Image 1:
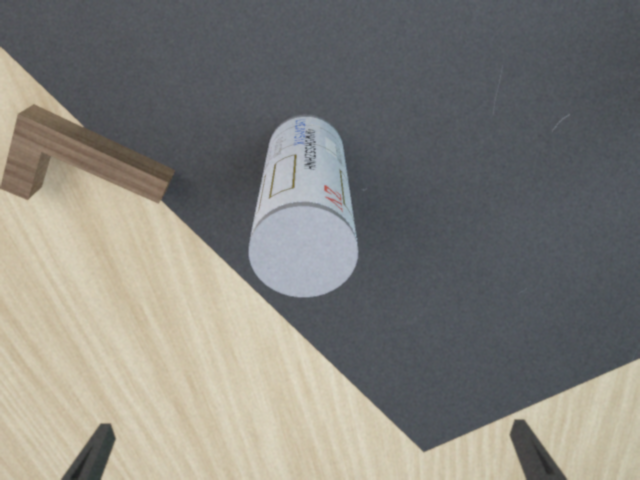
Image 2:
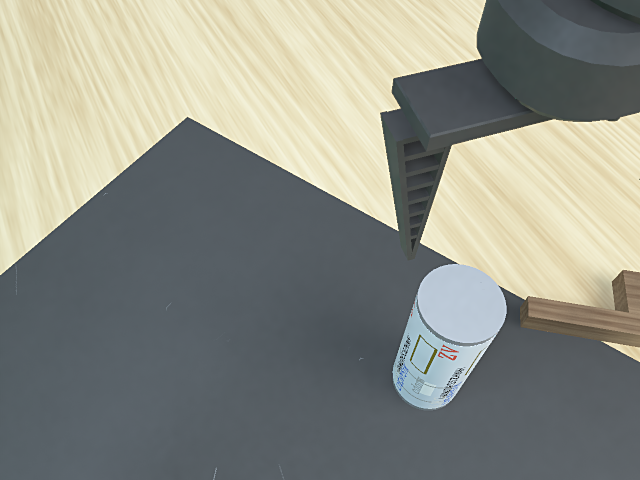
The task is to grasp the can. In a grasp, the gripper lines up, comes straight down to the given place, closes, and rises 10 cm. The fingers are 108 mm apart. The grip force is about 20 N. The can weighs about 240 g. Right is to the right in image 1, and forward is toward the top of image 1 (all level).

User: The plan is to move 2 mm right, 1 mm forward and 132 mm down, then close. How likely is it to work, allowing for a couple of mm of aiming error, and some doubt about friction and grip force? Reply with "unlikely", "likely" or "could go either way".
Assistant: unlikely

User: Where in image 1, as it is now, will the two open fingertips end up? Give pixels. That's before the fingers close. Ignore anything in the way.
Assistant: [209, 200] and [425, 200]

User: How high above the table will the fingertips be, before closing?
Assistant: 115 mm
